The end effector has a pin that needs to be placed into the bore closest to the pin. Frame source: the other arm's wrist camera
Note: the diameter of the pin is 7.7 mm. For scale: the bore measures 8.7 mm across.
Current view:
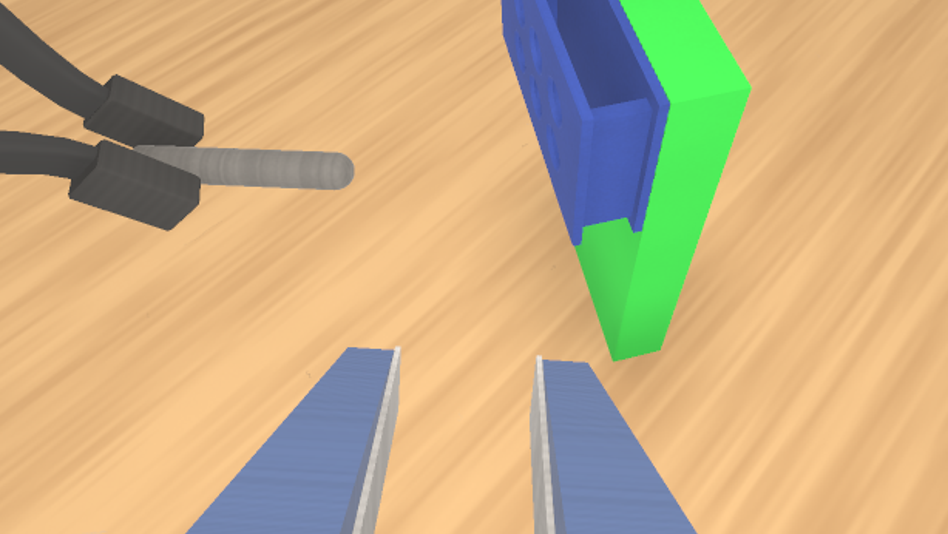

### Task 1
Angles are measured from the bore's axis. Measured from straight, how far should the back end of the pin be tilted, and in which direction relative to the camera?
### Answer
14°, toward the camera
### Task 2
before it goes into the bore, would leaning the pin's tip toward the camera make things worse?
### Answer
yes
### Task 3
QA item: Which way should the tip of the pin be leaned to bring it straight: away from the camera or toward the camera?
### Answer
The tip should be leaned 14° away from the camera.
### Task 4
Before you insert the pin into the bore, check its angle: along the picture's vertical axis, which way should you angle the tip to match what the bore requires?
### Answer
Up
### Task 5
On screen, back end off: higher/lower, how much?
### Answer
Higher, 13°
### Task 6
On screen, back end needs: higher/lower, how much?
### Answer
Lower, 13°
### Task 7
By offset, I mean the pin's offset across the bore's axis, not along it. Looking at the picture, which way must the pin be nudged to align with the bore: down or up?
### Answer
Down
